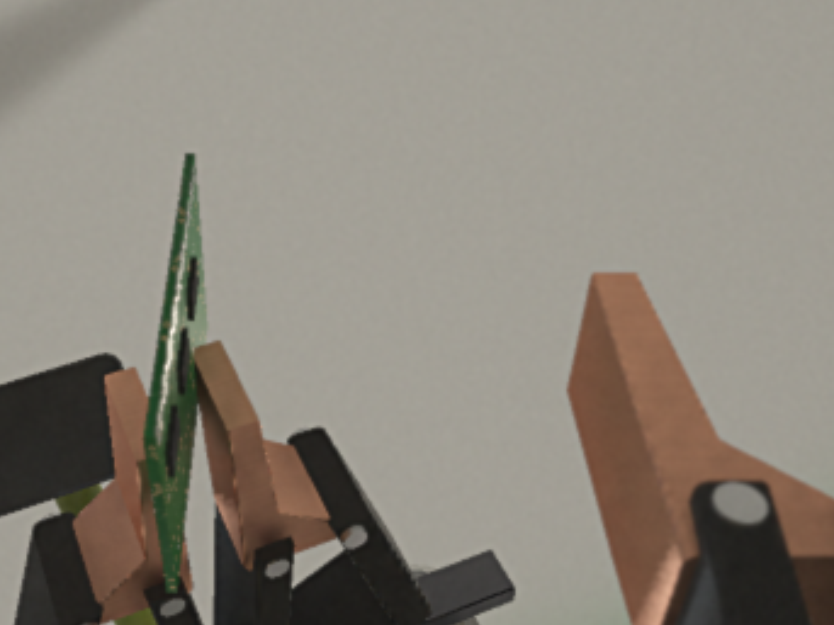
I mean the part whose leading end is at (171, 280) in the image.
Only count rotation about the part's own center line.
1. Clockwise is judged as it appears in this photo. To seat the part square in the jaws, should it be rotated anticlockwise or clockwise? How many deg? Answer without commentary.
Anticlockwise, 24°
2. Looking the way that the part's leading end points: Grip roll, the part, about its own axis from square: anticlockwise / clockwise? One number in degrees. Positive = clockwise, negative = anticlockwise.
-24
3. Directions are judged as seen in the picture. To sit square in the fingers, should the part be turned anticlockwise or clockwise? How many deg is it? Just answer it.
Anticlockwise, 24°
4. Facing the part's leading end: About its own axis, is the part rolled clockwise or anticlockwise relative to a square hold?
Clockwise
